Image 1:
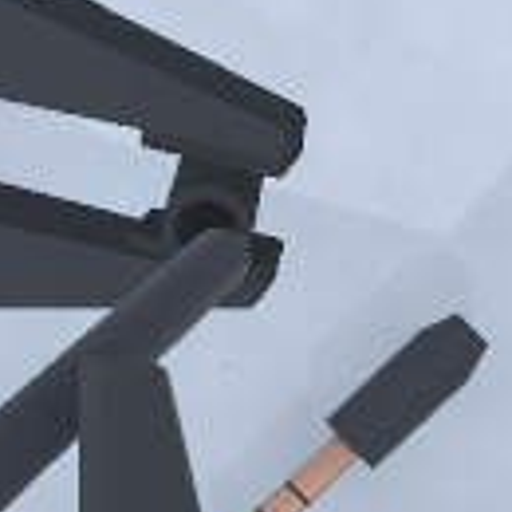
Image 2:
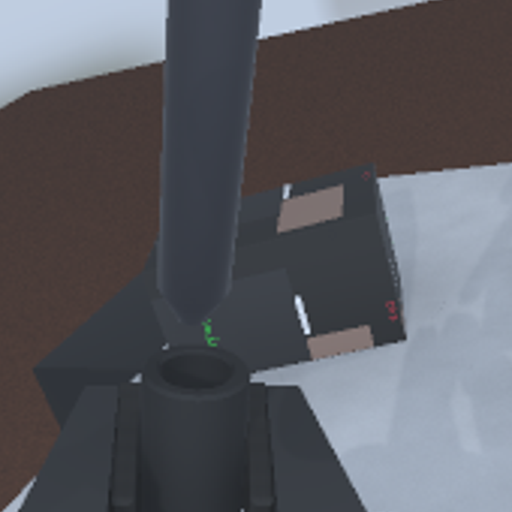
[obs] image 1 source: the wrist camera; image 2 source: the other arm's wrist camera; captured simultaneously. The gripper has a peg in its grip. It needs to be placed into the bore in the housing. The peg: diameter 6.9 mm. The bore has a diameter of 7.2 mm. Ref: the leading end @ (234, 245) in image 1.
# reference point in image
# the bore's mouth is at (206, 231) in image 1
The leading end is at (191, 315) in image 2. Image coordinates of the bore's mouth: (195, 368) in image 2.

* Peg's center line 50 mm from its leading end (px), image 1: (37, 424)
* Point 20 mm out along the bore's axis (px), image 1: (189, 299)
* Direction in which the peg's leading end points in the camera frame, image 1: [0.42, -0.39, 0.82]
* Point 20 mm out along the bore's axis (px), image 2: (202, 166)
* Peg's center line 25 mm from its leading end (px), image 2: (208, 81)
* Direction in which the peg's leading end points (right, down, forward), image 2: [-0.05, 0.65, 0.76]
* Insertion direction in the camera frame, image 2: [-0.03, 0.84, 0.54]
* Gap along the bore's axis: 4.0 mm
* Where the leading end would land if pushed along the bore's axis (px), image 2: (190, 351)
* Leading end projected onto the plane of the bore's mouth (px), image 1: (236, 232)

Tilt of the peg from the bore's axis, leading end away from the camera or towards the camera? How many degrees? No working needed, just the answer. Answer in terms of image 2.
Away, 17 degrees

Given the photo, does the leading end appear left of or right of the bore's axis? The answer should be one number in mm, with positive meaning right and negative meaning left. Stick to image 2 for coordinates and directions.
-0.6

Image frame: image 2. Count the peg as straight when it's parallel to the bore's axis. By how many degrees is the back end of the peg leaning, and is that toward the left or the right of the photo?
2°, toward the right.

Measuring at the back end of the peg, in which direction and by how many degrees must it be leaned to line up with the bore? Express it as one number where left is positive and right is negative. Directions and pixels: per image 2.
+2°

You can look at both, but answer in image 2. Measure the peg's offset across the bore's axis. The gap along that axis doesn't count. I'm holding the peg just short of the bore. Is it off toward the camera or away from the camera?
It's off away from the camera.

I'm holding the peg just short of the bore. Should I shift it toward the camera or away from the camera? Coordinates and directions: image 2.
I should shift it toward the camera.

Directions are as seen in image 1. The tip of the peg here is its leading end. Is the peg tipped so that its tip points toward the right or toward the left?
Its tip points toward the right.

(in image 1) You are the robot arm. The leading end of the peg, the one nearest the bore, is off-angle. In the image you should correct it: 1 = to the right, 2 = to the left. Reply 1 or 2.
2

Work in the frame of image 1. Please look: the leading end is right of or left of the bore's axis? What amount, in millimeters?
Right, 3.4 mm

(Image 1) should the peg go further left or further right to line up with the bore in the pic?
further left
